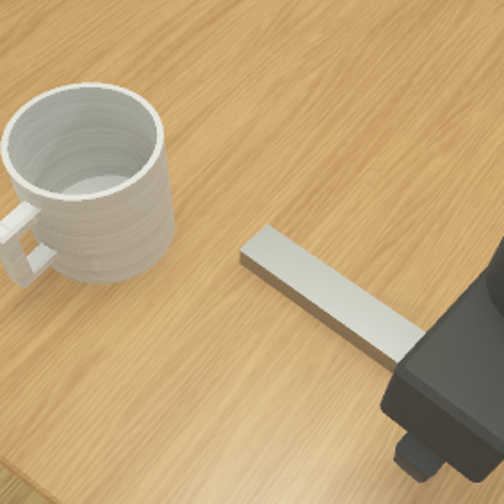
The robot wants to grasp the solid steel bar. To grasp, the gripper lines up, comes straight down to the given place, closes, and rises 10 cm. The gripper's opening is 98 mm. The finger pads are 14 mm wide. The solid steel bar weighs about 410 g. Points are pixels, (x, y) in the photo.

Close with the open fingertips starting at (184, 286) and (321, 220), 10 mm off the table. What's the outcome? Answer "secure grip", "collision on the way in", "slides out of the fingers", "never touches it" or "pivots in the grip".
pivots in the grip
